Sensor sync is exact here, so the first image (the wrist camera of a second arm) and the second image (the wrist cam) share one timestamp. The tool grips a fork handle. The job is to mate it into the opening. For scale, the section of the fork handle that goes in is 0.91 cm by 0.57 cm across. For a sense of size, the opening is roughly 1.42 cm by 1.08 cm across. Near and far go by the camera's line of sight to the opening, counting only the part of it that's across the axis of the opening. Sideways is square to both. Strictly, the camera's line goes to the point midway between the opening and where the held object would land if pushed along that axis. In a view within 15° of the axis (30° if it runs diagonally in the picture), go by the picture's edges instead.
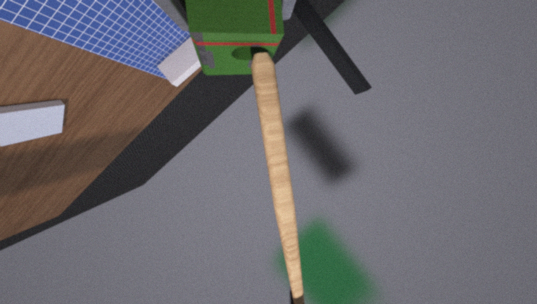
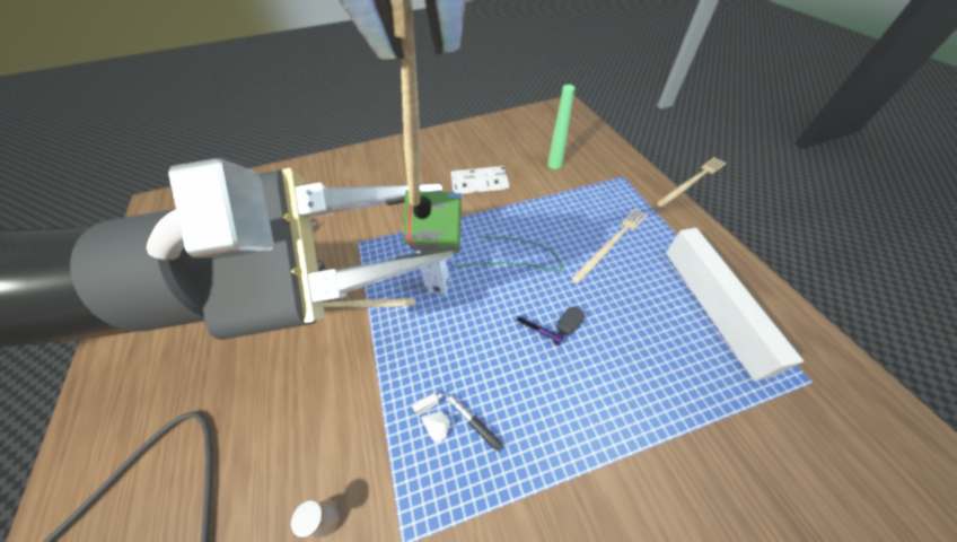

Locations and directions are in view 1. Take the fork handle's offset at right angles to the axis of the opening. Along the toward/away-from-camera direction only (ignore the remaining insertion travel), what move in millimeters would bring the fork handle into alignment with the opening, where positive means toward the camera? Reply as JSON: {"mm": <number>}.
{"mm": -3}

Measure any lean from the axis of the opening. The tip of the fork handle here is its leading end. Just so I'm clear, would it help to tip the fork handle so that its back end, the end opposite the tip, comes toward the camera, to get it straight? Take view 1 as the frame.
Yes

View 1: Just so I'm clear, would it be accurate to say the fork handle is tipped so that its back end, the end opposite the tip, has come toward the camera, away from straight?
No

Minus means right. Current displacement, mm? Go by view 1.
-4 mm

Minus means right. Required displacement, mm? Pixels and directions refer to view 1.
4 mm

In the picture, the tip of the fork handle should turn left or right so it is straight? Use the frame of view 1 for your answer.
right

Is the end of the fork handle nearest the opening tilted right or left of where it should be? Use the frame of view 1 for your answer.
left
